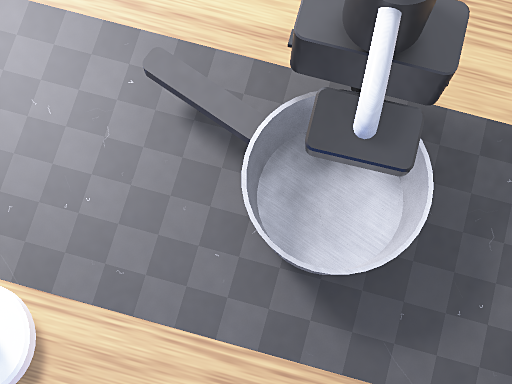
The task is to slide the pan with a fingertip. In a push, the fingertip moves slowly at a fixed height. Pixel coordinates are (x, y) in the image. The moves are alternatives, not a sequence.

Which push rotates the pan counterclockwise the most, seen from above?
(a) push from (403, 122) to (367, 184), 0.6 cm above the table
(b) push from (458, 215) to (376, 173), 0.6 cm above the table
(b)

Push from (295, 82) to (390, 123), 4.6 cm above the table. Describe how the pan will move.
It slides, and turns clockwise by about 20° (seen from above).

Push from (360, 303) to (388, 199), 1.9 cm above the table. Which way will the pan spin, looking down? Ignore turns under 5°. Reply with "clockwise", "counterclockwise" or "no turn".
counterclockwise

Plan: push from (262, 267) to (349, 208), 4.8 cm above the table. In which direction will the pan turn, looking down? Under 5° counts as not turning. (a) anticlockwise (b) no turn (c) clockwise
a

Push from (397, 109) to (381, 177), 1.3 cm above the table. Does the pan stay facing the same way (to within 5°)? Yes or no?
No
